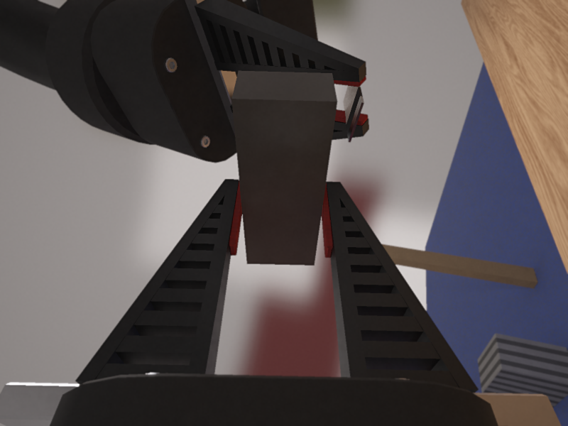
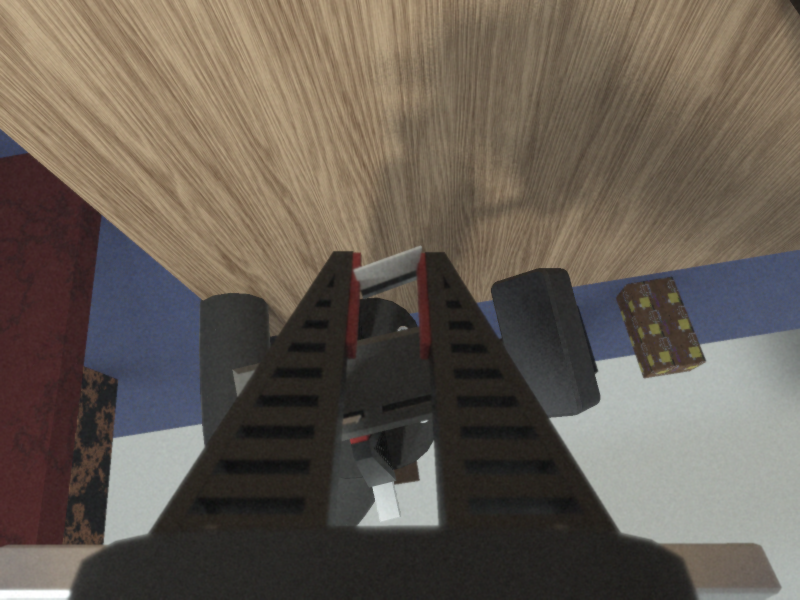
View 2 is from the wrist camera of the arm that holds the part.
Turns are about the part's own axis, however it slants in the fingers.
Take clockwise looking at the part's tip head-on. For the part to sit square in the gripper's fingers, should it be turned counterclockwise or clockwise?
Counterclockwise

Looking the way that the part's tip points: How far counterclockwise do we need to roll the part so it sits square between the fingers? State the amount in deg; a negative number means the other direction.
-21
